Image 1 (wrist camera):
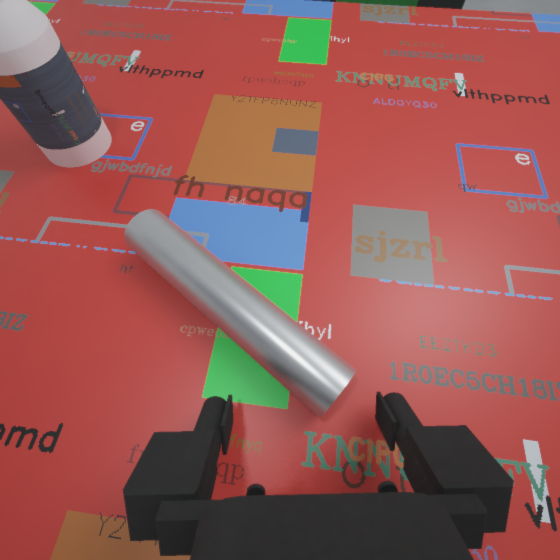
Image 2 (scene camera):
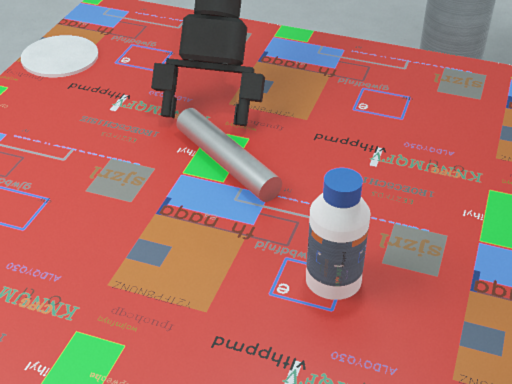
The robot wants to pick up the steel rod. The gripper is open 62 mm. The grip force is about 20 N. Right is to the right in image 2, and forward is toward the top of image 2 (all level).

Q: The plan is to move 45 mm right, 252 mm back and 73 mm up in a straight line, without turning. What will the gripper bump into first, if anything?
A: The steel rod
